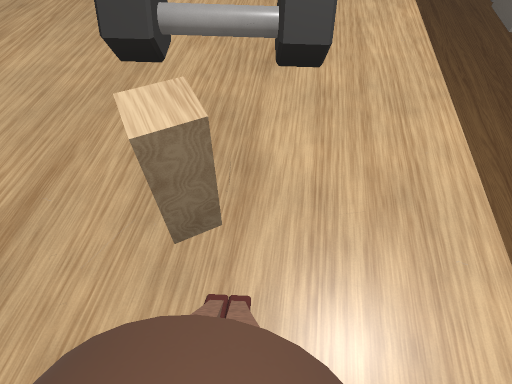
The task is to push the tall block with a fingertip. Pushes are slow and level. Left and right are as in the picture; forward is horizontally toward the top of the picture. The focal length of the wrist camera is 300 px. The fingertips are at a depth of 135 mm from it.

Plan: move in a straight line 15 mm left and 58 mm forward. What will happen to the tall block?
It slides, and turns counterclockwise by about 20° (seen from above).
